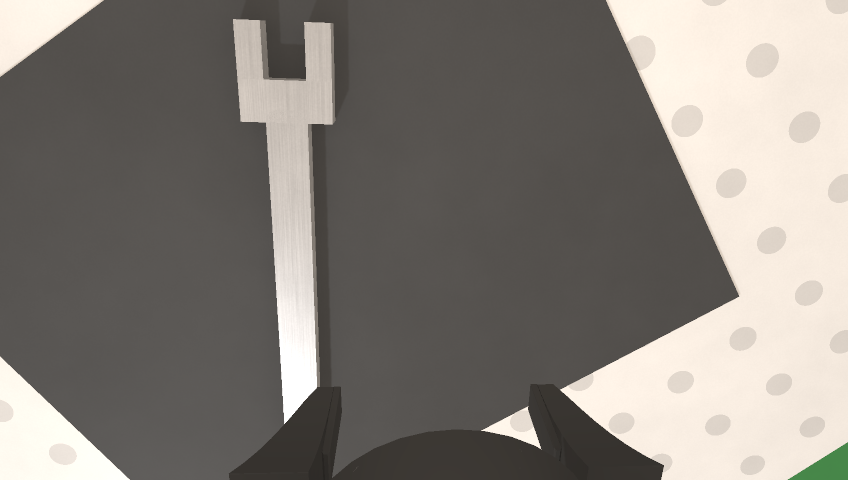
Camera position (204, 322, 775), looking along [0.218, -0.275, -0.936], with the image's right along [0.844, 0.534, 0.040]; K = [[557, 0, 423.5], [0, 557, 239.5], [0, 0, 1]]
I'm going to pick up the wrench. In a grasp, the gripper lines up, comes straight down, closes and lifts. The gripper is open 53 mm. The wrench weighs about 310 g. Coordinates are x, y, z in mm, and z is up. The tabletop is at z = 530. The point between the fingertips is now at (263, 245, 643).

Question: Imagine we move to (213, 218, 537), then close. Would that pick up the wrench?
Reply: Yes

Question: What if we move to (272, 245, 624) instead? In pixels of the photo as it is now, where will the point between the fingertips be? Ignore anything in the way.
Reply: (456, 372)

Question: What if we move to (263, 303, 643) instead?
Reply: (557, 234)
